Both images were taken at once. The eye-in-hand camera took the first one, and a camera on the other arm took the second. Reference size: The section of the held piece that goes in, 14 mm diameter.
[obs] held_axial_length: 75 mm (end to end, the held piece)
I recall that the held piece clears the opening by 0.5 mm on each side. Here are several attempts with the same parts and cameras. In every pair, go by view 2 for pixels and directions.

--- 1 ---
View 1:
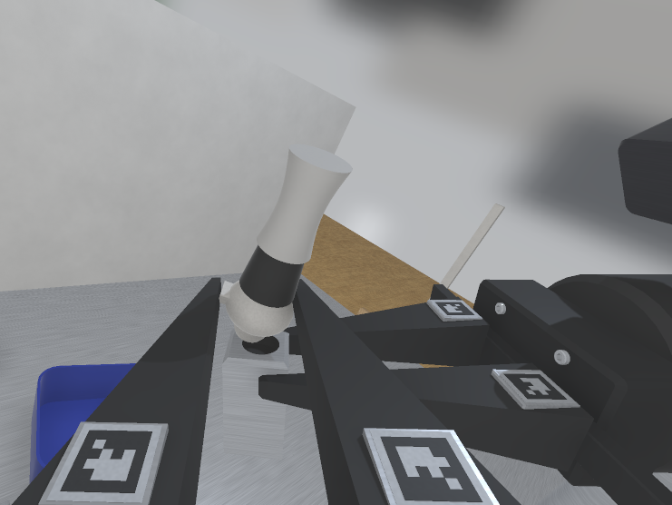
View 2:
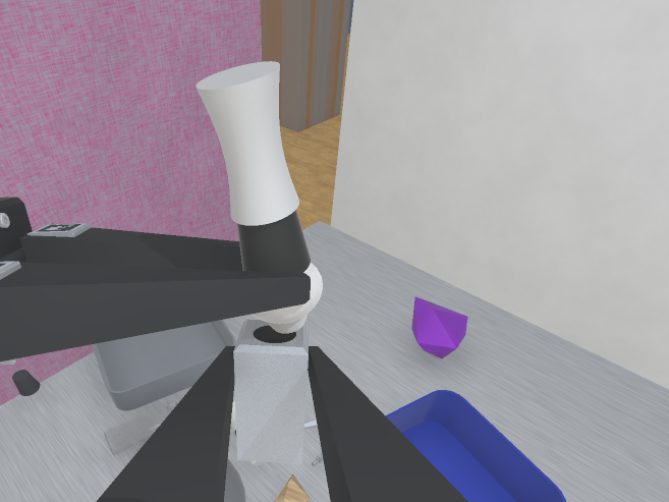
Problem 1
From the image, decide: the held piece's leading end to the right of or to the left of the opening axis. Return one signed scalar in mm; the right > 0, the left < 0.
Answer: 4.7
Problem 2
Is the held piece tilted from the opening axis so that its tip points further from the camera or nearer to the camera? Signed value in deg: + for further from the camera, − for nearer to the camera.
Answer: 17
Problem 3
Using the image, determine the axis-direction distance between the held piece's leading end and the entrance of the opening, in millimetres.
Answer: 2.1

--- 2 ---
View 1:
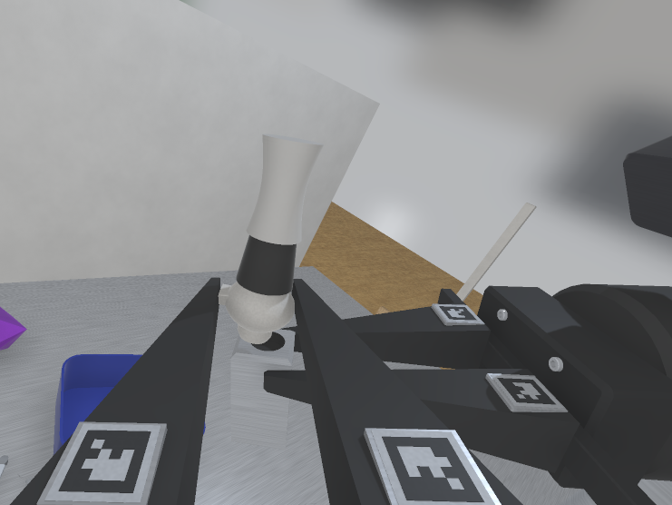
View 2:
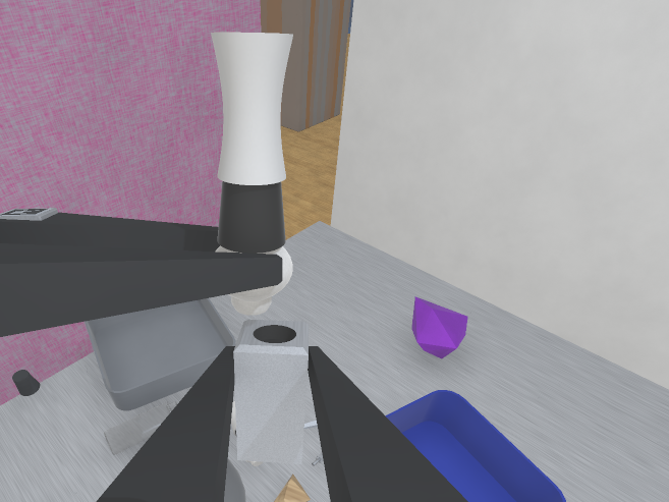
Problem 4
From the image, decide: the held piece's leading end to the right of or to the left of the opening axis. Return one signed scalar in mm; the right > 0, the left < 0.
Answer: -8.2
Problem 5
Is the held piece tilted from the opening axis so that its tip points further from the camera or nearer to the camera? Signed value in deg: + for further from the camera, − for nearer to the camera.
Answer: 8
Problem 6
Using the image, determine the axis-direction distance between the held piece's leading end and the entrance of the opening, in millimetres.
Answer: 7.8
